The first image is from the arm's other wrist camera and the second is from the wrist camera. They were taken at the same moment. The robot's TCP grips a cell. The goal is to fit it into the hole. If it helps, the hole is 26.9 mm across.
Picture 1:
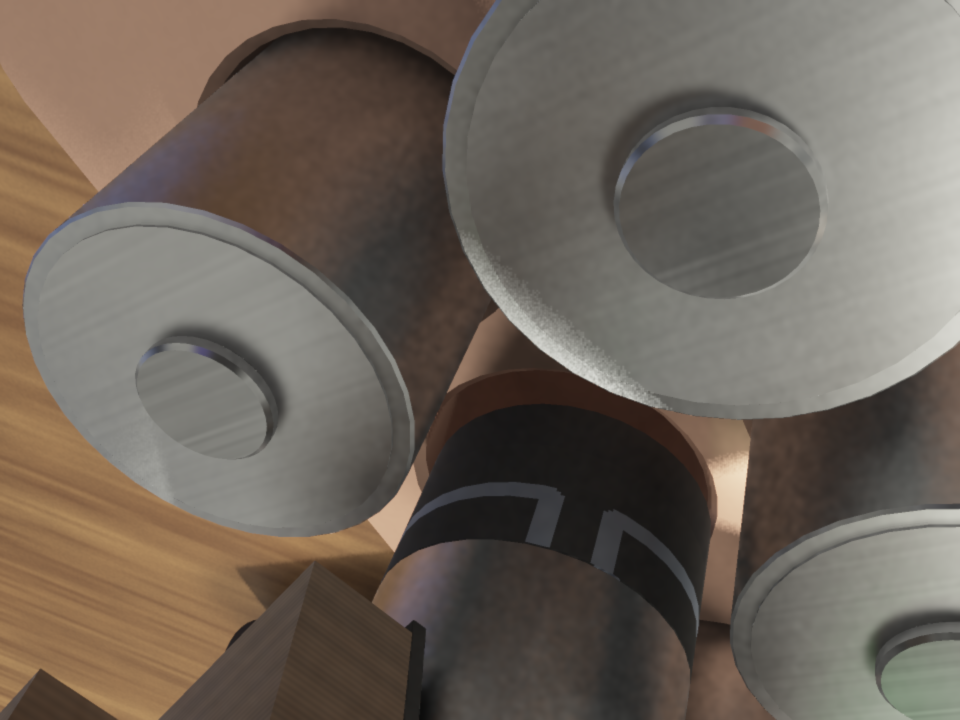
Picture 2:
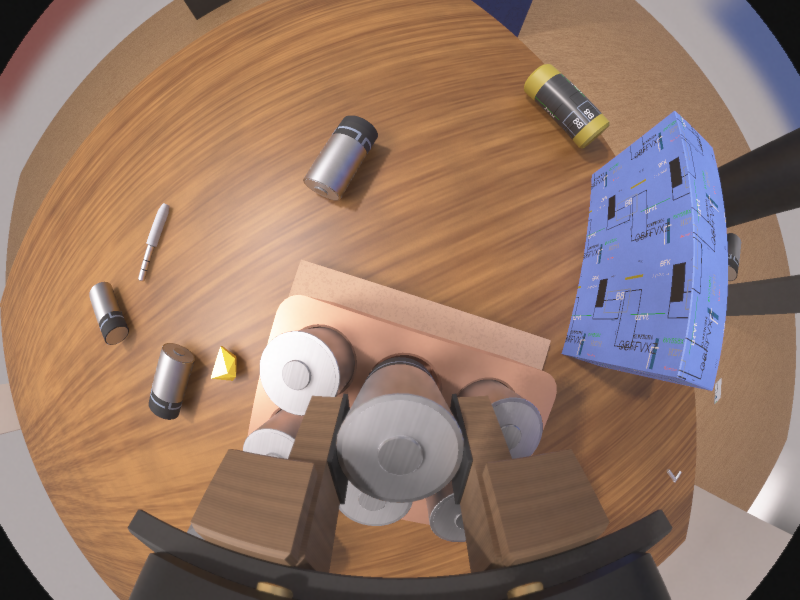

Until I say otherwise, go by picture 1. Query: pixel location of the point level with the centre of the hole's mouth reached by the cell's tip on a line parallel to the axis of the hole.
(571, 499)
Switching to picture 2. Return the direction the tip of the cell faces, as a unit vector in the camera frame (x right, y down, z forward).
[0.00, 0.06, 1.00]
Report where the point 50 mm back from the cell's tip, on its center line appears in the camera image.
(400, 454)
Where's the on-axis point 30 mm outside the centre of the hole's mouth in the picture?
(405, 418)
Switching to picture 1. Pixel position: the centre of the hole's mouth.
(559, 490)
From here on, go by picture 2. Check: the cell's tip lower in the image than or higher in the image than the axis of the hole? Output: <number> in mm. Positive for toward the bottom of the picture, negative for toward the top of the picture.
0.0
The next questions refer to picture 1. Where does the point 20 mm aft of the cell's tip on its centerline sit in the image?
(514, 693)
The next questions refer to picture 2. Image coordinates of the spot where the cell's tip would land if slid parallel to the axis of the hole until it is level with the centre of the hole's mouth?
(400, 390)
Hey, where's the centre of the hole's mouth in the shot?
(403, 390)
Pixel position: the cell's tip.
(400, 391)
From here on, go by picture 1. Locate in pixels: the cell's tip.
(568, 509)
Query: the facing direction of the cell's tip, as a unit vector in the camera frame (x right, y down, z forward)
[0.27, -0.60, 0.75]
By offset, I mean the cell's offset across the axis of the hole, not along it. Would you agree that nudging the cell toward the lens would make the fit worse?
No
